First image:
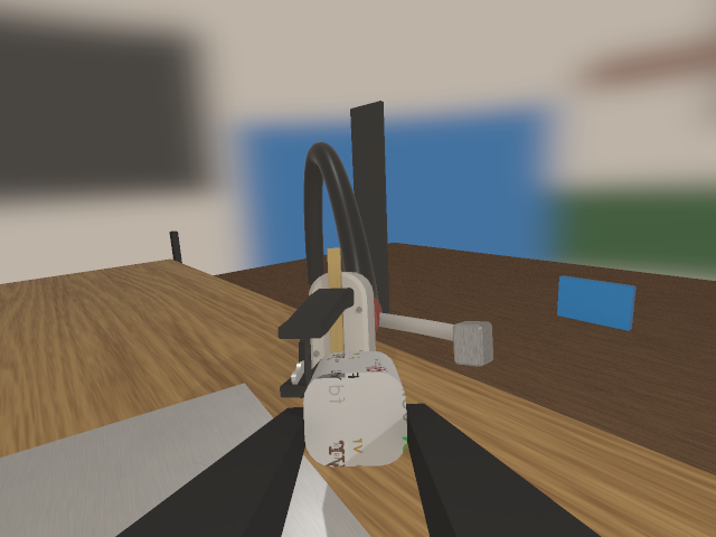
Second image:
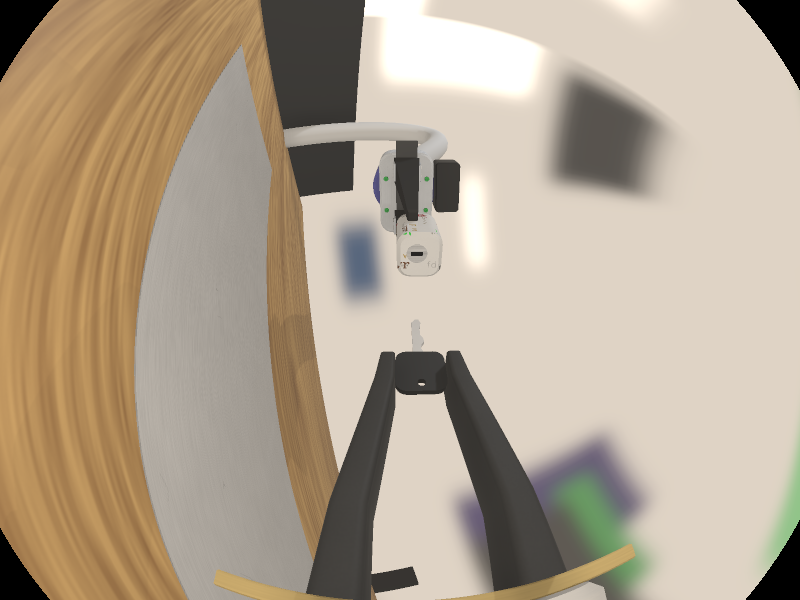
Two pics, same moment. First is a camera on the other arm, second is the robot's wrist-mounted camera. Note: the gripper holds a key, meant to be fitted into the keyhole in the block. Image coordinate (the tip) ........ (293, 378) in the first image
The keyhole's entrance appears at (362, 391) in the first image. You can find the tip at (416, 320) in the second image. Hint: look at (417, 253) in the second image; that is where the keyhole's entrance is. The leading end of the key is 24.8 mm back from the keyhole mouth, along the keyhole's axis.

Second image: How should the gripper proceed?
Shift the key 4.5 mm right and 29.7 mm closer to the camera. Then slide it straight in.
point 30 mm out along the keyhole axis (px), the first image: (361, 371)
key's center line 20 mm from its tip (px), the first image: (300, 368)
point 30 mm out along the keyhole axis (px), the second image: (420, 281)
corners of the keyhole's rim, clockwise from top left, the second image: (411, 251), (422, 251), (422, 255), (411, 255)
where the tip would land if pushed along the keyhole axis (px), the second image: (414, 295)
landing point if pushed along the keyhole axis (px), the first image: (282, 395)
